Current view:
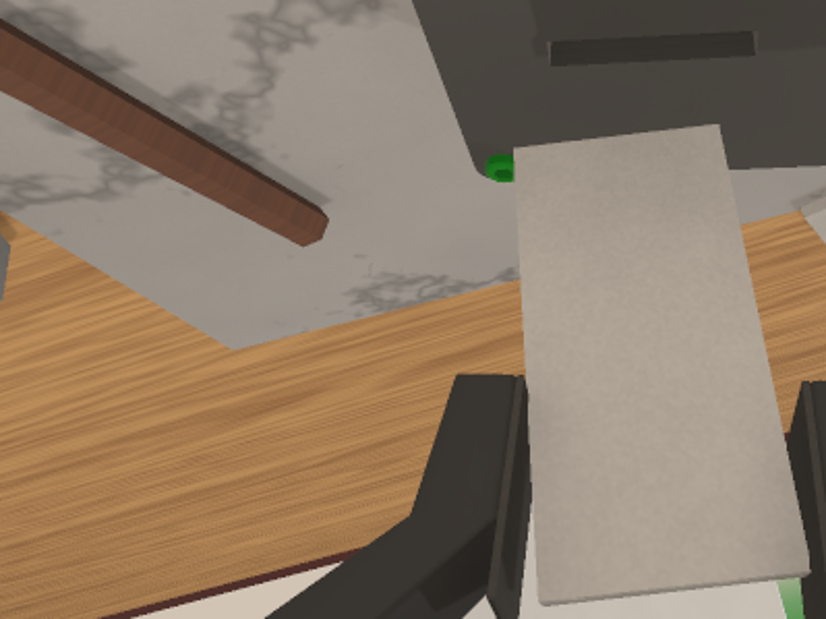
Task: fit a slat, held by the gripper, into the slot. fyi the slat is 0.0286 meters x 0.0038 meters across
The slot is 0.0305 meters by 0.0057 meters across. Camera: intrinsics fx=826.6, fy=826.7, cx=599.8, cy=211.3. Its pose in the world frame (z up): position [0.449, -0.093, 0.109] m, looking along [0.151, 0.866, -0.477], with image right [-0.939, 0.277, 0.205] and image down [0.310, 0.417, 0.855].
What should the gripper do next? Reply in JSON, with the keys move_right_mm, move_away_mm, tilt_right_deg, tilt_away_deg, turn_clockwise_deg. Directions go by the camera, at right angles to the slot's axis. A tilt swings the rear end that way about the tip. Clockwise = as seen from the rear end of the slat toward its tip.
{"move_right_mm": 5.7, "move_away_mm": -2.4, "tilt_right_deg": -5, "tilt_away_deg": 1, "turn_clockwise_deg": 0}
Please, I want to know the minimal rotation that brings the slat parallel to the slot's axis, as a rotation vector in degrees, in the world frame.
[0, 5, 0]
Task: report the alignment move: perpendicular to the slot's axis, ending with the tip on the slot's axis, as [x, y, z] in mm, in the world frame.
[-6.0, -1.1, 1.1]
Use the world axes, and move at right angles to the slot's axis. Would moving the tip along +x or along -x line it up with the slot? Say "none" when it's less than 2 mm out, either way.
-x
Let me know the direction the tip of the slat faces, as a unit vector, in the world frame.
[-0.10, 0.05, -0.99]
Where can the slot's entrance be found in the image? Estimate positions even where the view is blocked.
(652, 49)
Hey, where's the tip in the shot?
(616, 142)
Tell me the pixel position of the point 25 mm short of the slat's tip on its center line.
(637, 306)
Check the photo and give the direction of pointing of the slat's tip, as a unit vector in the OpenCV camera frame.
[-0.10, -0.86, 0.50]
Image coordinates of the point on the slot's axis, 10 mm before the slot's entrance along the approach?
(655, 105)
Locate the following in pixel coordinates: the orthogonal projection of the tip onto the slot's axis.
(657, 131)
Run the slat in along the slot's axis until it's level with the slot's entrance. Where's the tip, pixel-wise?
(614, 61)
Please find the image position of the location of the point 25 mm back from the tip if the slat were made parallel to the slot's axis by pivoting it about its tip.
(620, 309)
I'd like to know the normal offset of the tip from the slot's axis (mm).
6.2
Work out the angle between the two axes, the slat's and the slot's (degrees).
5
